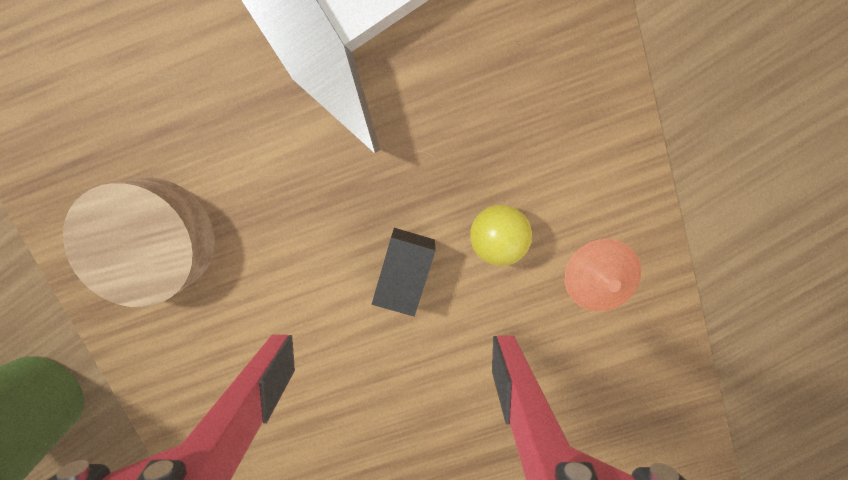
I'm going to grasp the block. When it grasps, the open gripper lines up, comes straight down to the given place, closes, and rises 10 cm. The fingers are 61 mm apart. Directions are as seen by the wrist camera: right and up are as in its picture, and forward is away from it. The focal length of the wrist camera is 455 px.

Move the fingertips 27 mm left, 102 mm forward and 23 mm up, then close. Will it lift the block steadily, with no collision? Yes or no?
No

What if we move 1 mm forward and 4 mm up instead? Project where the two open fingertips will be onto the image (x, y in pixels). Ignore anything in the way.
[294, 338] and [492, 339]

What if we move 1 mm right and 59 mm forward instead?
[335, 319] and [474, 319]

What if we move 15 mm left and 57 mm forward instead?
[296, 320] and [437, 320]

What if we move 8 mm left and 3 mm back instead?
[264, 355] and [467, 356]
